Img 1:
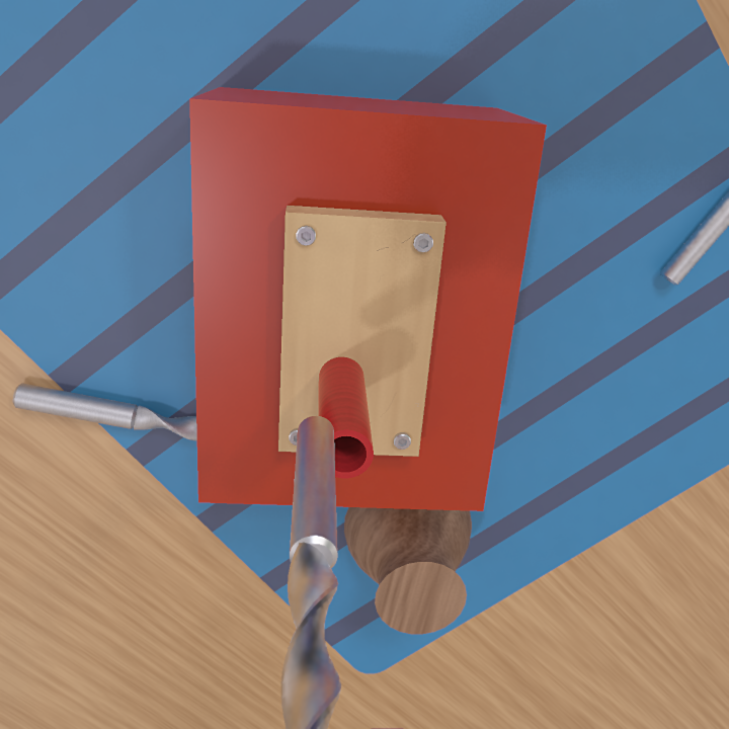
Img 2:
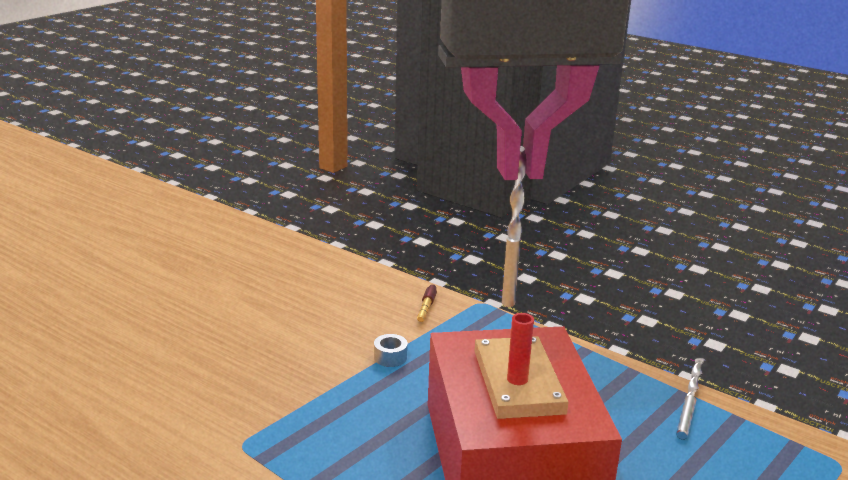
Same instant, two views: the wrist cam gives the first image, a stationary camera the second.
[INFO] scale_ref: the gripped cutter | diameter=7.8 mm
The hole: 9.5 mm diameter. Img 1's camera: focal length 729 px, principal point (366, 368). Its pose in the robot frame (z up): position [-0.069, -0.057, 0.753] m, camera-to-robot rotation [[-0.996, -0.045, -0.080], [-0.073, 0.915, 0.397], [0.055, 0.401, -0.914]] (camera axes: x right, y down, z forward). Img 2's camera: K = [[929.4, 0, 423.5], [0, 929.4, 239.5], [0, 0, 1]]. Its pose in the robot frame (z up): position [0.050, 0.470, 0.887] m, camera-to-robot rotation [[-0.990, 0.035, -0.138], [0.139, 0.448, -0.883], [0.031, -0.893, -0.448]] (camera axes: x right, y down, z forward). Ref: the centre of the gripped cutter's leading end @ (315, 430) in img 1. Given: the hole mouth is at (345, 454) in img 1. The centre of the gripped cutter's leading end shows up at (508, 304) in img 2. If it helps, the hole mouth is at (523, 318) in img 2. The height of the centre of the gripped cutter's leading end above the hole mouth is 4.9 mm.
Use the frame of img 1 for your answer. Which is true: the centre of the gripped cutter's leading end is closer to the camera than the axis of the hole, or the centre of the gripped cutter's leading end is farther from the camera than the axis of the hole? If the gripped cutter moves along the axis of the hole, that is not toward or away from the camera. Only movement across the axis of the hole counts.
Closer
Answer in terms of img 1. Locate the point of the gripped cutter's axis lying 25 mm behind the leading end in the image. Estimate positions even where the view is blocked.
(314, 495)
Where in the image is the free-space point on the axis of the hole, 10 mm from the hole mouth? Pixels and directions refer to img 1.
(347, 478)
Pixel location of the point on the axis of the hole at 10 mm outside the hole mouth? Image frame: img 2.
(524, 303)
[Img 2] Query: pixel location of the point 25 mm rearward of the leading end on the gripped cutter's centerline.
(511, 266)
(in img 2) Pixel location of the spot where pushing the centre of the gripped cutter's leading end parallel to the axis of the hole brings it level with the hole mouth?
(507, 311)
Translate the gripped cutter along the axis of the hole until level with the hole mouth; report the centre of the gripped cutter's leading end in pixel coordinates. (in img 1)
(316, 419)
